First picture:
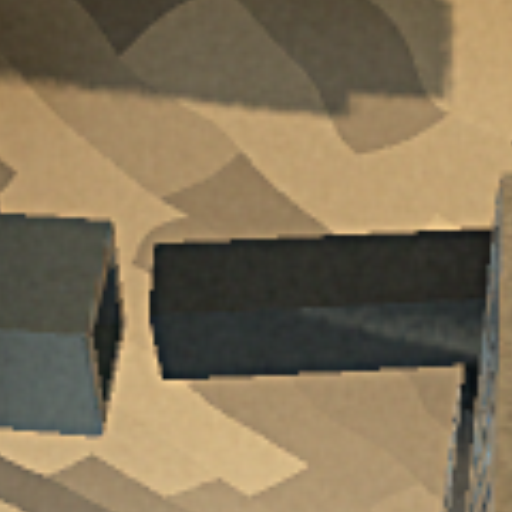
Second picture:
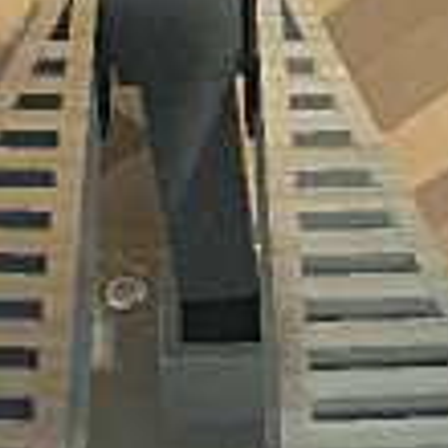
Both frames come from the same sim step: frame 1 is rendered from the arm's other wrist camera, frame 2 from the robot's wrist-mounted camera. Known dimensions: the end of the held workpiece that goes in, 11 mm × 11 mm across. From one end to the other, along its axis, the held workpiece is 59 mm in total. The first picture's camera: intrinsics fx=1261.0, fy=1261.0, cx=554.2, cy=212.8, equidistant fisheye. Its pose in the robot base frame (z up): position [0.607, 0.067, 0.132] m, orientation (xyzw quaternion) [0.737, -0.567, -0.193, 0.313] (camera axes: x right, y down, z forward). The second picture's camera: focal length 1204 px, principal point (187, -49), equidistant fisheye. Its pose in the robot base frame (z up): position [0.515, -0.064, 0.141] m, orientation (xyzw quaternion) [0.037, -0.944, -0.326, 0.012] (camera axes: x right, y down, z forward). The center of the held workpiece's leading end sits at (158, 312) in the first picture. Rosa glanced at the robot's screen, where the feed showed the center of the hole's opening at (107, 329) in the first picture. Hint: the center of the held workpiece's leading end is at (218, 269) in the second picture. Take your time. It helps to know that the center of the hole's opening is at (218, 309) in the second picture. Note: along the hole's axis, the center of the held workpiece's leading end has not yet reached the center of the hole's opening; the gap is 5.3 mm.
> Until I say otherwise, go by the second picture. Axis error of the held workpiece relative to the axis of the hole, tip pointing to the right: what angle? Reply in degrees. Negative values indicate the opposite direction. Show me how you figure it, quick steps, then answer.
Tip at (218, 269)
30 mm back along its center line: (194, 113)
If it were straight, that would be at (209, 127)
The difference has a component of 15.1 px to the left
At about 7.92 px/mm, that's 15.1 / 7.92 = 1.9 mm
Its back end leans asin(1.9 / 30) = 4° that way, so its tip points to the right
So: 4

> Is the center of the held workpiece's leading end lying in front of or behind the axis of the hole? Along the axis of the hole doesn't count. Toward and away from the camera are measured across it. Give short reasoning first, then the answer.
The second picture: tip at (218, 269), hole at (218, 309)
The first picture: tip at (158, 312), hole at (107, 329)
Let g be the gap along the axis, d the offset away from the second picture's camera, and s the offset to the right in the second picture
s ≈ 0.3 mm
In the second picture it looks 5.7 mm out along the axis: 0.57 g + 0.82 d = 5.7
In the first picture it looks 5.6 mm out along the axis: 0.98 g + 0.12 d + 0.15 s = 5.6
Solving: g = 5.3 mm, d = 3.3 mm
So: behind

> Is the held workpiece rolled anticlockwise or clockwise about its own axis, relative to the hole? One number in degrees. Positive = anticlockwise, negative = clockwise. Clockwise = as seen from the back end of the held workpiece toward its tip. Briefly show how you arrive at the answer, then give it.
Across its tip, its midline runs from (180, 272) to (256, 266)
Matched to the hole, that would run from (180, 272) to (256, 266)
So it's rolled about 0°
So: 0

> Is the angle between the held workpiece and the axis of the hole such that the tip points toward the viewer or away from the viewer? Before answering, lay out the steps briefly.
If it were straight, the held workpiece would be seen about 37° from end-on
It's seen about 42° from end-on
Its back end leans 42 - 37 = 5° away from the viewer, so its tip points toward the viewer
So: toward

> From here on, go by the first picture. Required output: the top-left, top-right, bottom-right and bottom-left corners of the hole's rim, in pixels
(112, 252), (121, 325), (104, 406), (92, 334)

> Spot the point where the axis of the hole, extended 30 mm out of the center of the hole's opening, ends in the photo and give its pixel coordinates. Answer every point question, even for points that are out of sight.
(373, 347)

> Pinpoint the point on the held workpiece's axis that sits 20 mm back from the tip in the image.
(333, 304)

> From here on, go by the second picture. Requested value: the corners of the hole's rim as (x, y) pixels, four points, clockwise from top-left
(177, 277), (259, 274), (262, 342), (176, 344)

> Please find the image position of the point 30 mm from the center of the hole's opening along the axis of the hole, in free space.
(210, 174)

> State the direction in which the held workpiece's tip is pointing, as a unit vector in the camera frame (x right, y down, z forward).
[0.12, 0.83, 0.54]

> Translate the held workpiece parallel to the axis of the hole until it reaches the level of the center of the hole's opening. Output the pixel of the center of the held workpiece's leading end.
(219, 290)

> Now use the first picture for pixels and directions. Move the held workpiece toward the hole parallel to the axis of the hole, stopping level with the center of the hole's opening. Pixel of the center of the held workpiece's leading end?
(112, 308)
